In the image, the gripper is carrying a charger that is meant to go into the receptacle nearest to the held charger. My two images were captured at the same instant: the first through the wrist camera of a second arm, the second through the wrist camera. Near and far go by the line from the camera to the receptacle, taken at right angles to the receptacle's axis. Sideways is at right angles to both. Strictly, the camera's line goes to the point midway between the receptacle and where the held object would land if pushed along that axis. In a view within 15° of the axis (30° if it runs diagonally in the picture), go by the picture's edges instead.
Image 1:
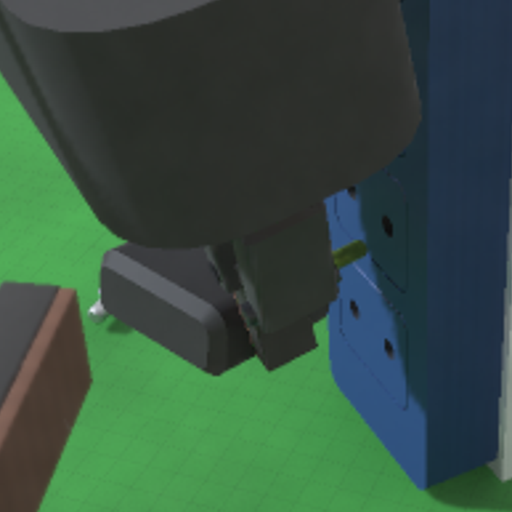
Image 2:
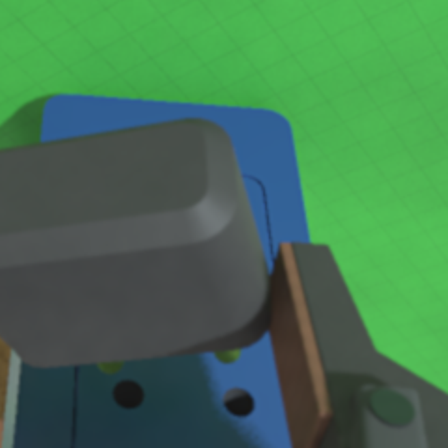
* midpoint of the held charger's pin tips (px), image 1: [331, 232]
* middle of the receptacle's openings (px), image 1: [368, 207]
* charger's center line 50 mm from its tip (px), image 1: [165, 310]
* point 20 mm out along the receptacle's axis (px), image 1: [292, 229]
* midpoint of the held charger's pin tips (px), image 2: [169, 357]
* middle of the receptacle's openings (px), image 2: [183, 398]
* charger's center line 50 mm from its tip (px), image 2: [74, 198]
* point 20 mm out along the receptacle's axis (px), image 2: [204, 339]
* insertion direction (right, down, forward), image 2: [-0.06, 0.65, 0.75]
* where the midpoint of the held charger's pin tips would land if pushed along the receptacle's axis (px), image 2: [158, 392]
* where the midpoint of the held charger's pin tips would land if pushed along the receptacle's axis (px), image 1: [377, 218]

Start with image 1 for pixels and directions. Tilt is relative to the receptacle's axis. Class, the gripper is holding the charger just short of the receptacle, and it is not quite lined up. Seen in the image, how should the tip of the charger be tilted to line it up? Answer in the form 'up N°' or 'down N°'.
down 6°

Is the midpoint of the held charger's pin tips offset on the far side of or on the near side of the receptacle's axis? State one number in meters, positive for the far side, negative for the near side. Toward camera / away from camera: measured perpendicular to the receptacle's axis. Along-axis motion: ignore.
-0.0031

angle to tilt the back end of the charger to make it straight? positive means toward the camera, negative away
-22°

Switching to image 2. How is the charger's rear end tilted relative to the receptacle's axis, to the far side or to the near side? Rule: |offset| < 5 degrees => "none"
near side

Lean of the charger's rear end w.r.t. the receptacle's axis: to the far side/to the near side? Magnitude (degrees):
near side, 14 degrees

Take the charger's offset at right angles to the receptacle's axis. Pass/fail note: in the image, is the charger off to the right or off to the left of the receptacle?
Off to the left
